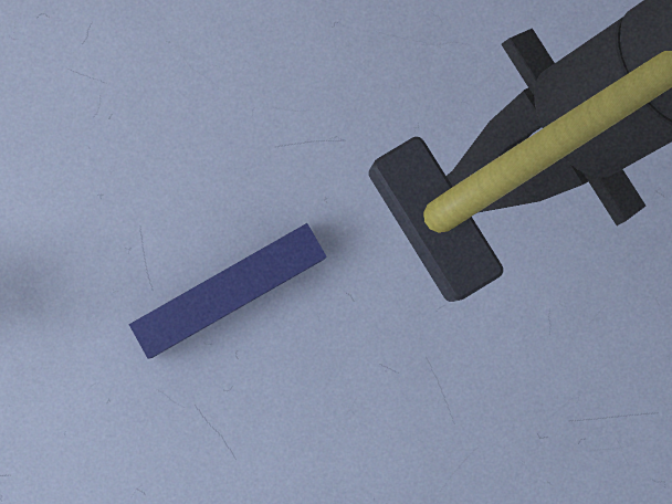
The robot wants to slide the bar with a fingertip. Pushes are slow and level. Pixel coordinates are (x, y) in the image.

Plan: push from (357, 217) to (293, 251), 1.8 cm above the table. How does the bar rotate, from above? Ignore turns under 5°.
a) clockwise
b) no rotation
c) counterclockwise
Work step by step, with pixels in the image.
In the image, it goes mostly left.
The center of mass is at (228, 291).
The push's line passes through the center of mass.
Pushing left, through the center of mass, slides it with almost no turn.
Answer: b
